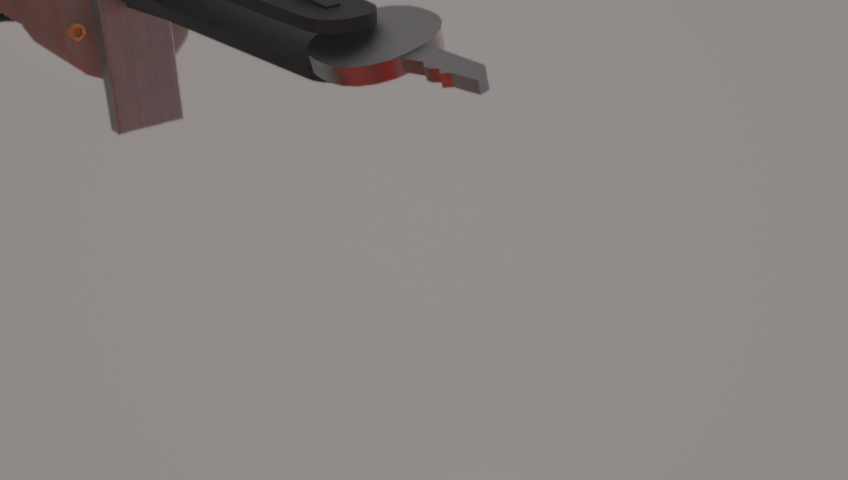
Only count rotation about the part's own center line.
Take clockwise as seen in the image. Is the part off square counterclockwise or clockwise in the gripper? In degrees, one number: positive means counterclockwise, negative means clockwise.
+12.6
